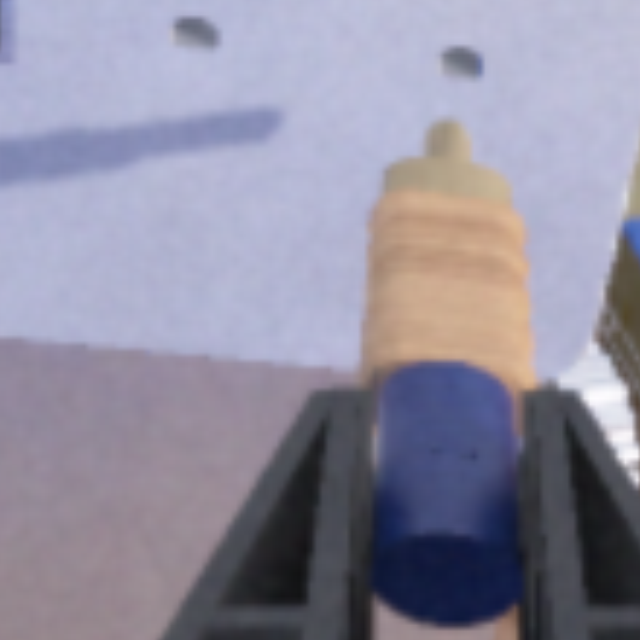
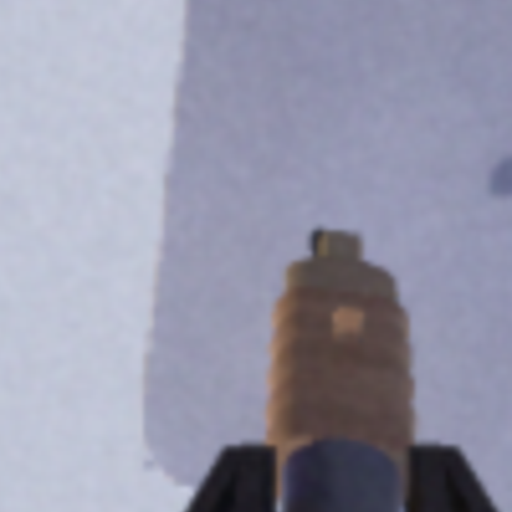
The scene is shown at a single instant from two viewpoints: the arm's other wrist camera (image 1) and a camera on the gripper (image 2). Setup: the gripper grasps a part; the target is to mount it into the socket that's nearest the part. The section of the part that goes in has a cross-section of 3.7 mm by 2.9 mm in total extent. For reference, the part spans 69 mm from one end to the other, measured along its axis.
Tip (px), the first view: (446, 141)
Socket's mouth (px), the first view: (459, 66)
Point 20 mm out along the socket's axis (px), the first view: (459, 234)
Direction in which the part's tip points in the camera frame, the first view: [-0.03, -0.47, 0.88]
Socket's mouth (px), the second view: (330, 242)
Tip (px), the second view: (341, 242)
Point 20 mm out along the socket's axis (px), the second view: (329, 243)
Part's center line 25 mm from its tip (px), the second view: (341, 353)
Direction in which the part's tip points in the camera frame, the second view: [-0.03, -0.47, 0.88]
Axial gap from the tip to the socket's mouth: 9.2 mm
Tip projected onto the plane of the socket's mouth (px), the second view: (341, 241)
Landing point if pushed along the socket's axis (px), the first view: (447, 67)
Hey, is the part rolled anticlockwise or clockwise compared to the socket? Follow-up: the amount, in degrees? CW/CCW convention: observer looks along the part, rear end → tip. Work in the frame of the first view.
Hard to tell from this view: probably between 5 degrees clockwise and 25 degrees anticlockwise. A closer look or another angle would help.
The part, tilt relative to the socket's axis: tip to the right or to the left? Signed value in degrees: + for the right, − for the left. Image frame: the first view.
0
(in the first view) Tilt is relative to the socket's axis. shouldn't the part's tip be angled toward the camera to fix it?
yes
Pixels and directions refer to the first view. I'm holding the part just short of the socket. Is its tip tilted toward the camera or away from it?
Away from the camera.
